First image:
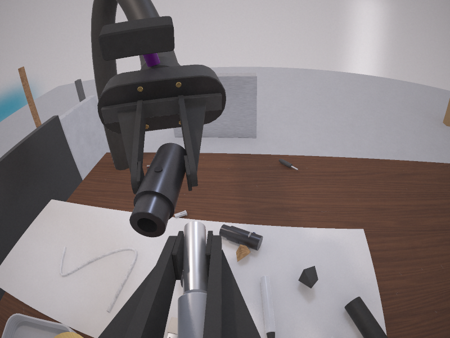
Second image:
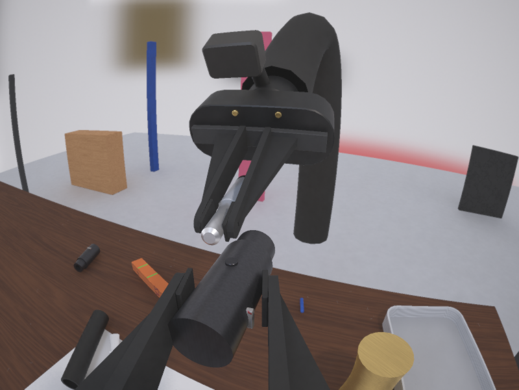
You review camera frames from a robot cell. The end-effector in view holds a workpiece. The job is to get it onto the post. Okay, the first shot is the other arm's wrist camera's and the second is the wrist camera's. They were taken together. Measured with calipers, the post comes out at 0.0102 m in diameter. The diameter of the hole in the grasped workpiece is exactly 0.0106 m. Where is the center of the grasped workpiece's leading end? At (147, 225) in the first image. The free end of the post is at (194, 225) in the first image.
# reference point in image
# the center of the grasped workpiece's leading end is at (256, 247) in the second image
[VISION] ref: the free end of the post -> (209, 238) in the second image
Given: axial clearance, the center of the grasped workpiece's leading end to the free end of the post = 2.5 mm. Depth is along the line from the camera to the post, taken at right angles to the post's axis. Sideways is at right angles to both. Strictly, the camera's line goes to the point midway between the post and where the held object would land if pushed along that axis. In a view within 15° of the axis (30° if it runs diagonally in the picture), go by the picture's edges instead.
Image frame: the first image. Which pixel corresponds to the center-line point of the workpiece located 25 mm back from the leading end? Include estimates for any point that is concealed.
(158, 193)

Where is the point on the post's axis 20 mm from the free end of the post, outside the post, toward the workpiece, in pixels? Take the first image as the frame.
(194, 197)

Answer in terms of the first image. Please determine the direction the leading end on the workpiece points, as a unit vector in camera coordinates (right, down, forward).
[-0.05, 0.58, -0.81]

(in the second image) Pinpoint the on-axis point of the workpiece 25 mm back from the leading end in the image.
(238, 277)

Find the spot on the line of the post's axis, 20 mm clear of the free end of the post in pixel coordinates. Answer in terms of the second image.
(195, 259)

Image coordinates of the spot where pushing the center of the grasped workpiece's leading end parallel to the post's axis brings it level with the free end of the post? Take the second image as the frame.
(256, 244)

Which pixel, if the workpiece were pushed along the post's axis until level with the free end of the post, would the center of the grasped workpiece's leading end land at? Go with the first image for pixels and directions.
(146, 229)

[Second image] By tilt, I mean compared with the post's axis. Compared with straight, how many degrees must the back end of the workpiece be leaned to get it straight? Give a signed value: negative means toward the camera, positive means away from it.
-4°

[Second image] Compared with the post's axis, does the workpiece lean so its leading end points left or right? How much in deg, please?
6° right

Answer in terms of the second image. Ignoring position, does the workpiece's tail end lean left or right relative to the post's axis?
Left
